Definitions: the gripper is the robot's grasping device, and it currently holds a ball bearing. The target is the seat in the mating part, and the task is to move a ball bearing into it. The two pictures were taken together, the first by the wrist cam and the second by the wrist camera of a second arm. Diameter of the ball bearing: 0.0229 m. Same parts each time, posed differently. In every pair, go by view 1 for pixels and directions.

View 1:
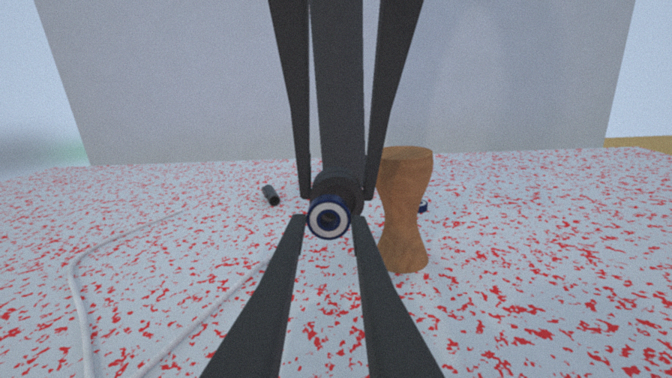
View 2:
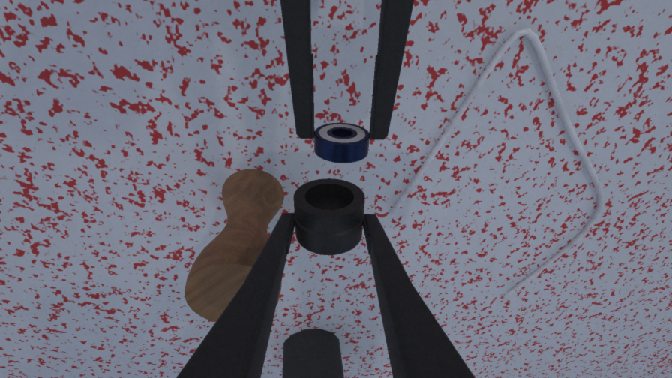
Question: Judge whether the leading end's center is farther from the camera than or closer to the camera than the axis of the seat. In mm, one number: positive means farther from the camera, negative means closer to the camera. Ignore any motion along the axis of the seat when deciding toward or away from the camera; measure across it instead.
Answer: -4.5
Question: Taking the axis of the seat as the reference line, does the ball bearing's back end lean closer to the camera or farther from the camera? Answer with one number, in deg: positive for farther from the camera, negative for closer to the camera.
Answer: -2
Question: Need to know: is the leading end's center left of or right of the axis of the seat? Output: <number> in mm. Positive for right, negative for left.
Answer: -4.6
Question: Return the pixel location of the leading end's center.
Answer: (328, 214)

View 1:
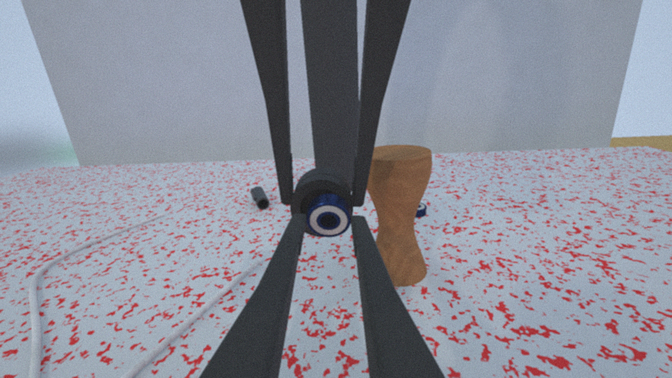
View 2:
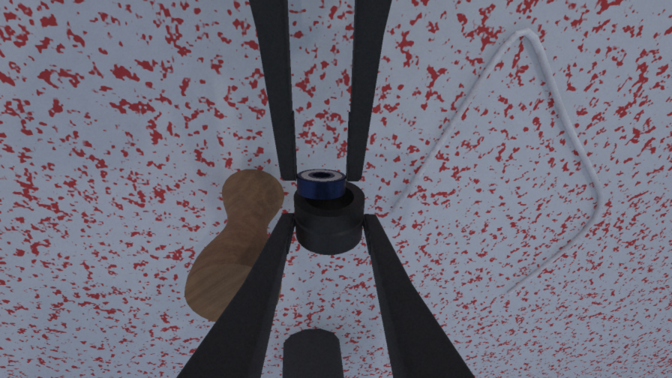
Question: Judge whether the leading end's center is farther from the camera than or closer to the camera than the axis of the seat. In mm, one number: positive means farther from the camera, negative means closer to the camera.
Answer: -0.3
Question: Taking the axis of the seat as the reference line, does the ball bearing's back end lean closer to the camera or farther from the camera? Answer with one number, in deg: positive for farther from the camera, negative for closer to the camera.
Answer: 13
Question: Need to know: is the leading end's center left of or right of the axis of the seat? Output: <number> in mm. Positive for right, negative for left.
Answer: 3.9
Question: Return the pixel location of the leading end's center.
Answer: (329, 211)
